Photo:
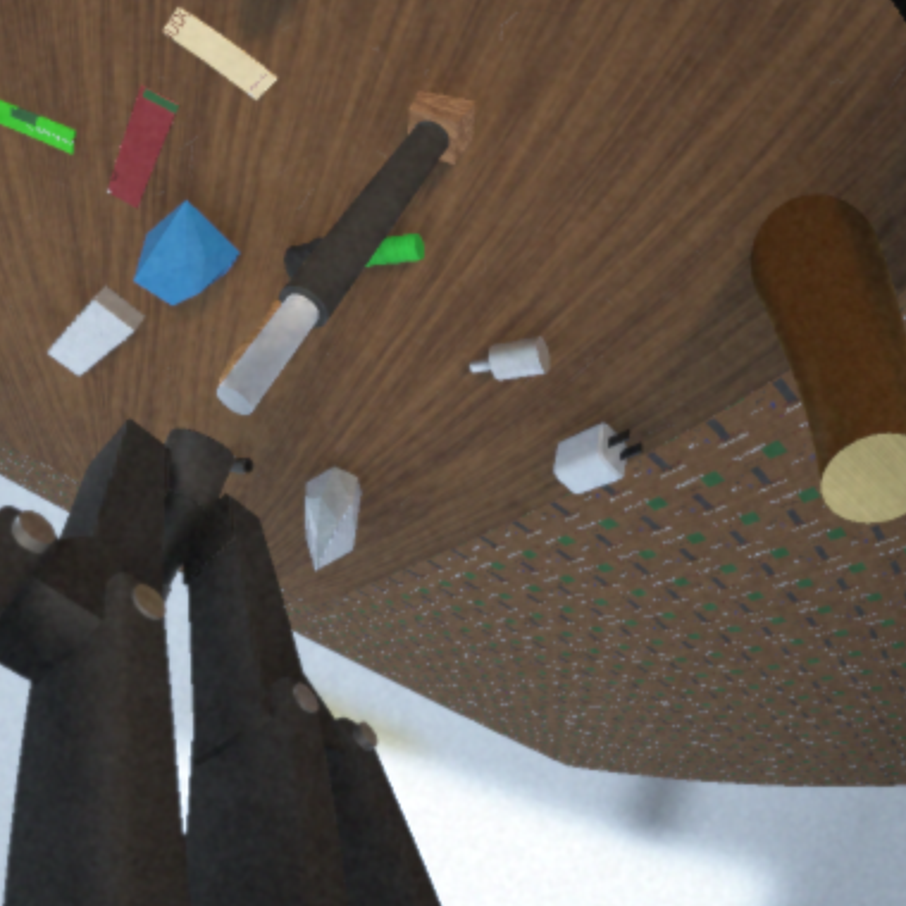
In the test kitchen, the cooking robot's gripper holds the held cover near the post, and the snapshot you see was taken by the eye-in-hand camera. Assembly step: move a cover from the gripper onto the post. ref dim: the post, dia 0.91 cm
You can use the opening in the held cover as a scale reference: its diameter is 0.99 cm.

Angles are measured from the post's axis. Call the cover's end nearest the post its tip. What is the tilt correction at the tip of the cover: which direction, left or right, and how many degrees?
Right, 11.2°
